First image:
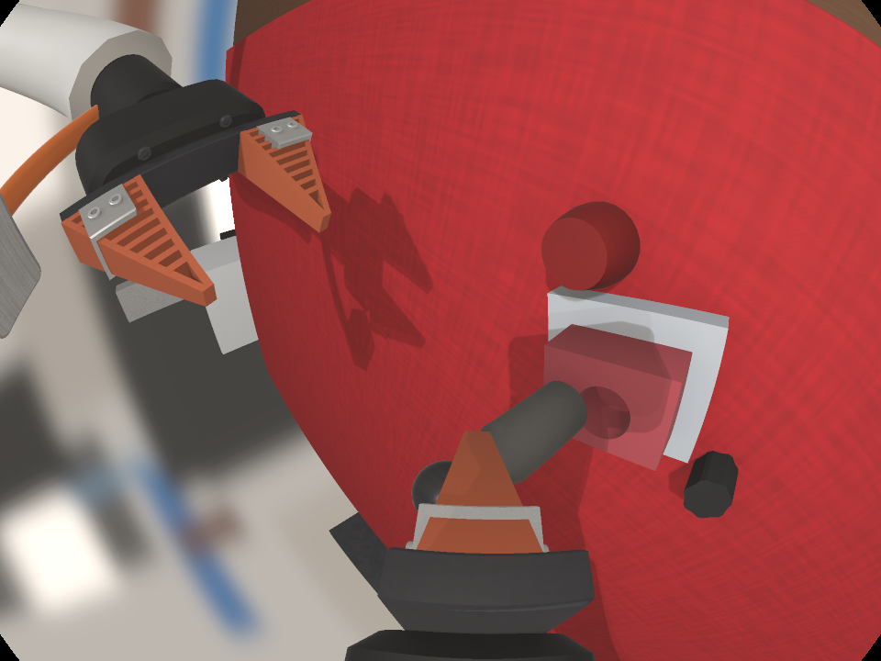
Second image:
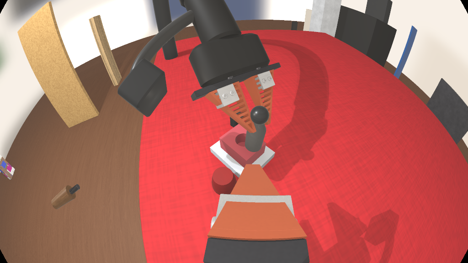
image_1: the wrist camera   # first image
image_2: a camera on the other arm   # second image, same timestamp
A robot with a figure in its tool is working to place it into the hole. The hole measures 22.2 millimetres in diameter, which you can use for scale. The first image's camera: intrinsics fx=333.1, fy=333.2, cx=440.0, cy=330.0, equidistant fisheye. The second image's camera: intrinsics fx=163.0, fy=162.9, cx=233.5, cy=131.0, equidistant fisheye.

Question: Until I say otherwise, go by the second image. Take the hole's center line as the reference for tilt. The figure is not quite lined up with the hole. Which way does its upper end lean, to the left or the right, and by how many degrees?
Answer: To the right, 3°

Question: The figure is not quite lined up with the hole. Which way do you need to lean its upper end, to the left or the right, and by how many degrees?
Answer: To the left, 3°

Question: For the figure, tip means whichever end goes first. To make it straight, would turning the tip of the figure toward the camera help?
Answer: Yes

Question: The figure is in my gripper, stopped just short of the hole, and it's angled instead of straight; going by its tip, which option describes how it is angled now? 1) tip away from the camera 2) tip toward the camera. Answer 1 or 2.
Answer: 1

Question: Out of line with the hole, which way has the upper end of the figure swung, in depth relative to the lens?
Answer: Toward the lens

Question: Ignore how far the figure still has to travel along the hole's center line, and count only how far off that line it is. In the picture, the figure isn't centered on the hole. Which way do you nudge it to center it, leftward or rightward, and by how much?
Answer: Leftward, 13 mm

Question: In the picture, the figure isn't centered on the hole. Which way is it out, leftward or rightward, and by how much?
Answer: Rightward, 13 mm

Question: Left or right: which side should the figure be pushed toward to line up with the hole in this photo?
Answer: left

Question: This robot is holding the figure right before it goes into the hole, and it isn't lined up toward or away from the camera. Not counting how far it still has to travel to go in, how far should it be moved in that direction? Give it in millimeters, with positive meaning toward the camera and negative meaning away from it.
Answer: -8 mm
